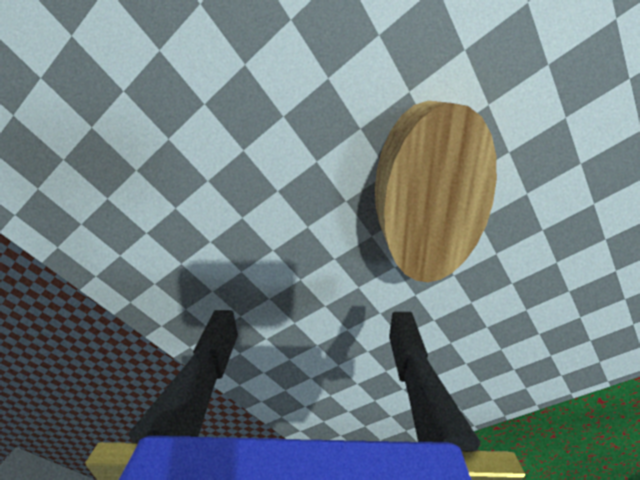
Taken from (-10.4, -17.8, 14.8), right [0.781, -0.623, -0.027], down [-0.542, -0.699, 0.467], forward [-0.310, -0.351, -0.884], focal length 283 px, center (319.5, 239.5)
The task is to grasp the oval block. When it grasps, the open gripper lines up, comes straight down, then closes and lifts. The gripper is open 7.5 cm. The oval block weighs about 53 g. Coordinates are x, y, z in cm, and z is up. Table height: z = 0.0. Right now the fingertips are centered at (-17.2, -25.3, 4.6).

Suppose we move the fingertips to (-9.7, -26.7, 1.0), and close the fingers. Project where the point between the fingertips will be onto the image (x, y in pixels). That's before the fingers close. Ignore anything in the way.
(440, 227)

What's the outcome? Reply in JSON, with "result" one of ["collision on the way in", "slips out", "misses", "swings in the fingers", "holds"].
{"result": "holds"}
